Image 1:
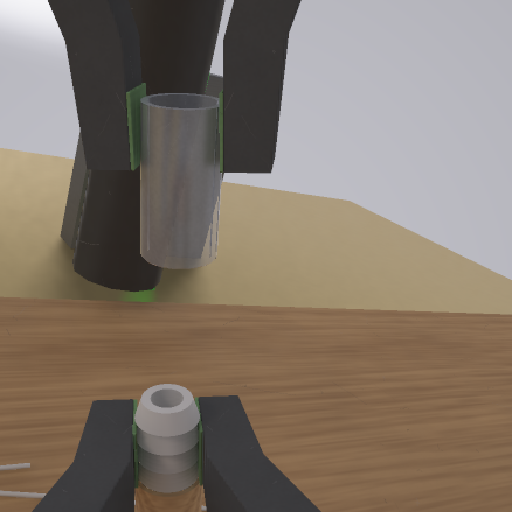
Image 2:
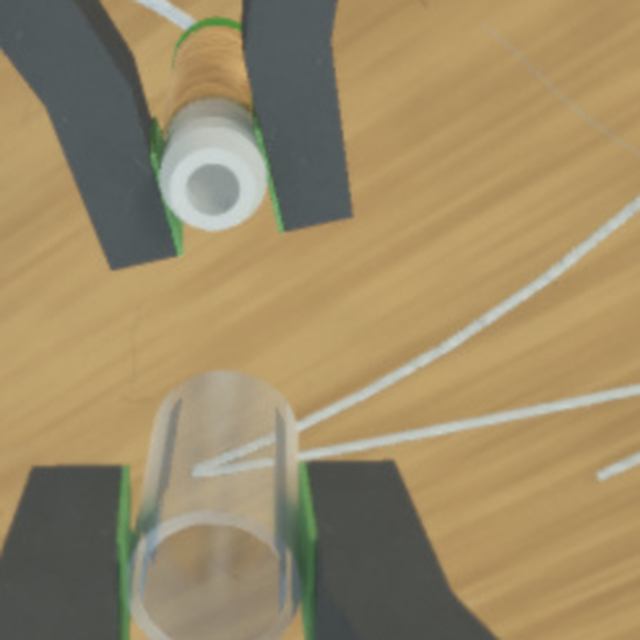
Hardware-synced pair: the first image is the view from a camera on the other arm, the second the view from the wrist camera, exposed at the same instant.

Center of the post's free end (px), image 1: (166, 398)
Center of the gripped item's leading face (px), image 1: (179, 254)
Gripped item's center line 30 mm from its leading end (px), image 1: (182, 125)
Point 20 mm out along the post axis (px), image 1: (165, 318)
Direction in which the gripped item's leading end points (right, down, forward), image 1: [-0.03, 0.88, 0.48]
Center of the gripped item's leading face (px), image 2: (225, 436)
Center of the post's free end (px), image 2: (212, 189)
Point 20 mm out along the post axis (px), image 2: (211, 238)
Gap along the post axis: 24.4 mm
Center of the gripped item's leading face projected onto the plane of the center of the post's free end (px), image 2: (226, 357)
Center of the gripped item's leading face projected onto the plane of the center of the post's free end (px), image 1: (179, 343)
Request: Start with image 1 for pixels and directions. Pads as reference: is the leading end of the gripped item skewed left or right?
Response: Left
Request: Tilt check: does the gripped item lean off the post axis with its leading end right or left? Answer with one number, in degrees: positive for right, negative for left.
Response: -2
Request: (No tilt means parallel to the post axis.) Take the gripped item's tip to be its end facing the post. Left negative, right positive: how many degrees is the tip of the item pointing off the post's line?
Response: -2°
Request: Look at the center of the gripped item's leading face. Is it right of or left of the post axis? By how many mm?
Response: Right, 3.2 mm
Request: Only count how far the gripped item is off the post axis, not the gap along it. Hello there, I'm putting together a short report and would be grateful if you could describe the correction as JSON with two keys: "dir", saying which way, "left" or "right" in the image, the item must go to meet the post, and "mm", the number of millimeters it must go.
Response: {"dir": "left", "mm": 3.2}
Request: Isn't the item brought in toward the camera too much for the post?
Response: No
